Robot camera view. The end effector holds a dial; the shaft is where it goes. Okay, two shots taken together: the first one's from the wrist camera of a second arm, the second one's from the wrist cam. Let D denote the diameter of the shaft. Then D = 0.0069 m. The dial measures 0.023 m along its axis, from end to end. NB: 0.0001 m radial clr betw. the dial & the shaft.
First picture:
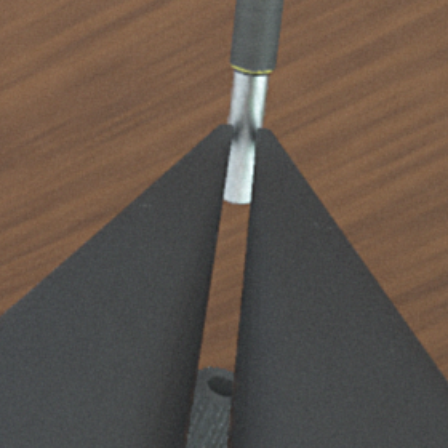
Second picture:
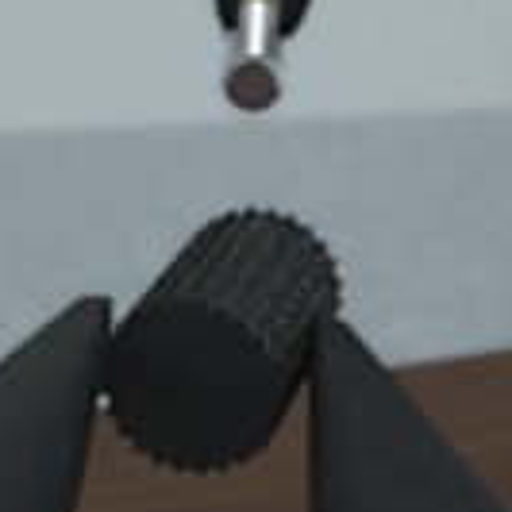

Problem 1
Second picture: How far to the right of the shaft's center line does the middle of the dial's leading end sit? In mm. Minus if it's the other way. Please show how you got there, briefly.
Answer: Leading end at [261, 285], shaft at [252, 84]
Gap along the axis ≈ 50.2 mm
Pushed straight on, it lands at [267, 115]
Its miss has a component of 15.9 px right
Scale that way ≈ 9.03 px/mm
Offset = 15.9 / 9.03 = 1.8 mm
So: 1.8

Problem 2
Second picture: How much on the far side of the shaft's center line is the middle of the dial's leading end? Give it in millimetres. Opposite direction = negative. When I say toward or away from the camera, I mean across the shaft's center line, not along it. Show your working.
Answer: The second picture: leading end at [261, 285], shaft at [252, 84]
The first picture: leading end at [222, 386], shaft at [236, 198]
Let g be the gap along the axis, d the offset away from the second picture's camera, and s the offset to the right in the second picture
s ≈ 1.8 mm
In the second picture it looks 16.9 mm out along the axis: 0.27 g + 0.96 d - 0.02 s = 16.9
In the first picture it looks 44.3 mm out along the axis: 0.91 g - 0.41 d + 0.03 s = 44.3
Solving: g = 50.2 mm, d = 3.5 mm
So: 3.5

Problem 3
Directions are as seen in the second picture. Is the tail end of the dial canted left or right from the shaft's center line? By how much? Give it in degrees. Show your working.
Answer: Leading end at [261, 285]
20 mm back along its center line: [198, 375]
If it were straight, that would be at [257, 385]
The difference has a component of 59.7 px left
At about 13.35 px/mm, that's 59.7 / 13.35 = 4.5 mm
Its tail end leans asin(4.5 / 20) = 13° that way, so its leading end points right
So: Left, 13 degrees
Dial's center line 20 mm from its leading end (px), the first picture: [196, 443]
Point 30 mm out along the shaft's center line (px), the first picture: [221, 323]
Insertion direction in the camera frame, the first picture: [0.10, -0.96, -0.25]
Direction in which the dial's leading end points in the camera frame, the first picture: [0.32, -0.91, -0.25]
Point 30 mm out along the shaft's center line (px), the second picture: [247, 170]
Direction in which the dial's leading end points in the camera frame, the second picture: [0.28, -0.26, 0.92]
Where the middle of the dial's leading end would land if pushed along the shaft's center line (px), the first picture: [247, 193]

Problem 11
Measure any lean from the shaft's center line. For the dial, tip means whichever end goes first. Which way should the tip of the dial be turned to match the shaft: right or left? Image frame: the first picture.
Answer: Left

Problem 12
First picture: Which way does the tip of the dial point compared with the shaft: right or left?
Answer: Right
